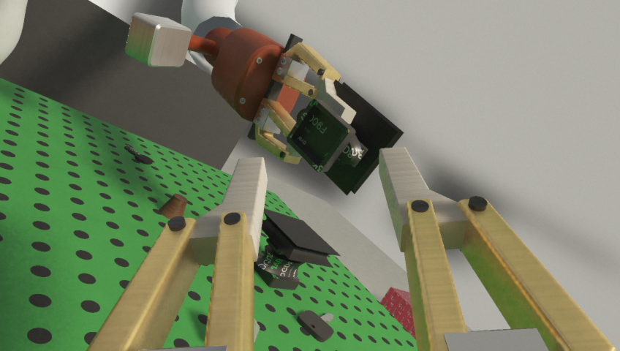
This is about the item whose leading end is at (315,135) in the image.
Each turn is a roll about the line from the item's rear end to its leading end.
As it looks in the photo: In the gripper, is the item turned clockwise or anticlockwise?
clockwise
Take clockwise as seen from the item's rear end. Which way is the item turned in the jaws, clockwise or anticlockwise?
anticlockwise
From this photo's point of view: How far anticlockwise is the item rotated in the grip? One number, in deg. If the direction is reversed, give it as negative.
-10
